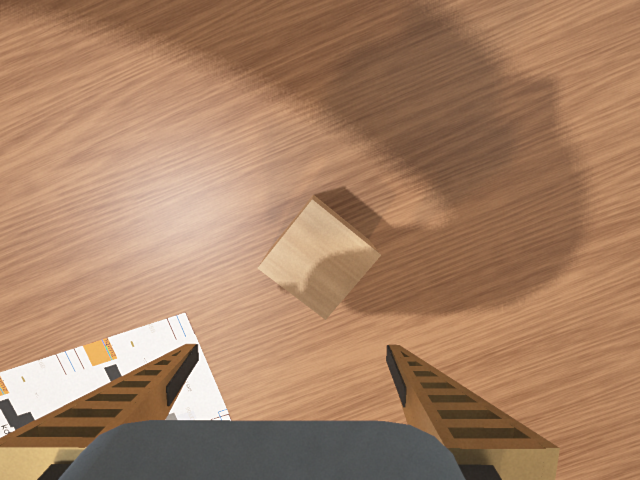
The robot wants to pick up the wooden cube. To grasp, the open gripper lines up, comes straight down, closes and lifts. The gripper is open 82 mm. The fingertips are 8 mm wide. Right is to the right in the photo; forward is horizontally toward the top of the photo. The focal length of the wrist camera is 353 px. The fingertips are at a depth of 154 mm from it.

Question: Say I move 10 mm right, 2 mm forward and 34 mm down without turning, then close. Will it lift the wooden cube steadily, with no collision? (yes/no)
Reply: no
